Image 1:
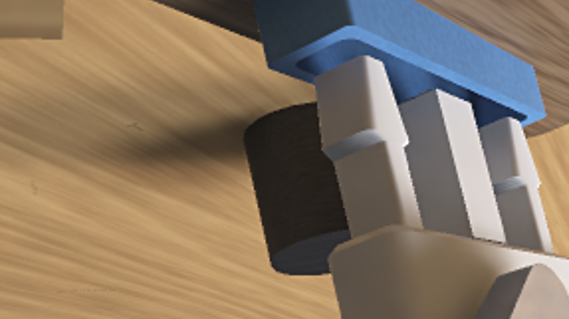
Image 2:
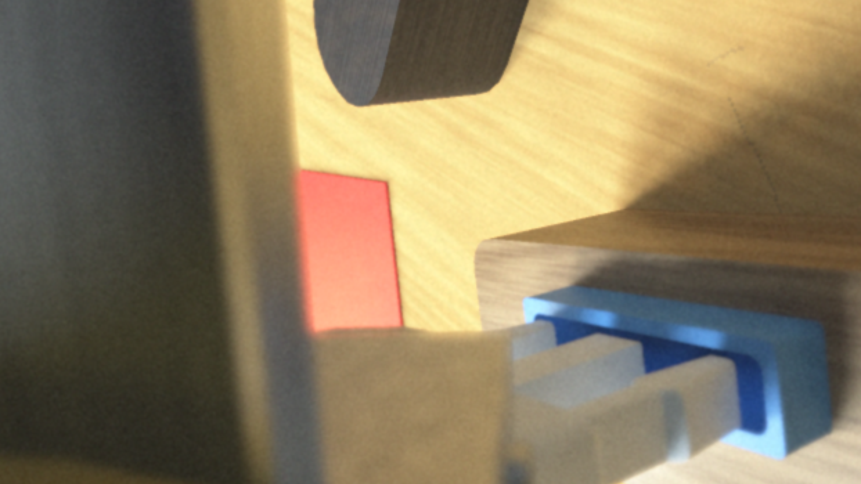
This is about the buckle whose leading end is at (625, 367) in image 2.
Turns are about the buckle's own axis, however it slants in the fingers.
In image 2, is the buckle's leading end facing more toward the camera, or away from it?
Away
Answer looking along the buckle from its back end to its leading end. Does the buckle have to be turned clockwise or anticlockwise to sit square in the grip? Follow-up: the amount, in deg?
Clockwise, 9.6°
